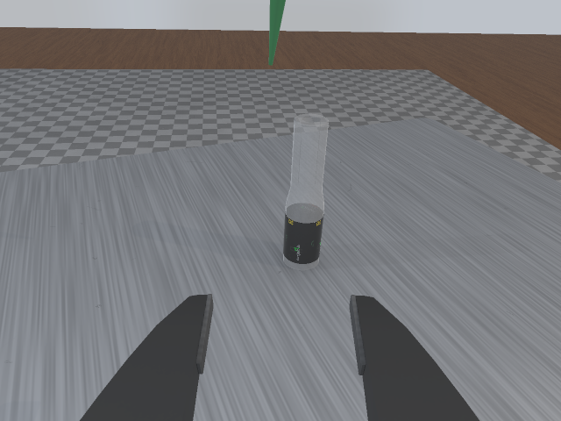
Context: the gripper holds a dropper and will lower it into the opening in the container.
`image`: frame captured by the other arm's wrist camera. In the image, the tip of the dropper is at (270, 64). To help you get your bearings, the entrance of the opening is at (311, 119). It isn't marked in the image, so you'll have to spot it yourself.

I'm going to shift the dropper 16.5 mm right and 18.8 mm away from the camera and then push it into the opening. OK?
Not yet. Tilt the dropper's back end 5° left and 7° away from the camera, pivoting on its tip. Then make that move, and guide it straight in.
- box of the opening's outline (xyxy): [302, 115, 320, 122]
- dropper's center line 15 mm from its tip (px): (275, 19)
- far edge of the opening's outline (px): (311, 115)
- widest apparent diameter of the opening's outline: 19 px
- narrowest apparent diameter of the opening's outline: 6 px
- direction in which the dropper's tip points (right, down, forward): [-0.12, 0.77, 0.62]
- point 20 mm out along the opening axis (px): (315, 70)
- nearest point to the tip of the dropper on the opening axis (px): (316, 54)
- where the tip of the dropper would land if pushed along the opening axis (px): (269, 134)
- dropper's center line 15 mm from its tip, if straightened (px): (271, 18)
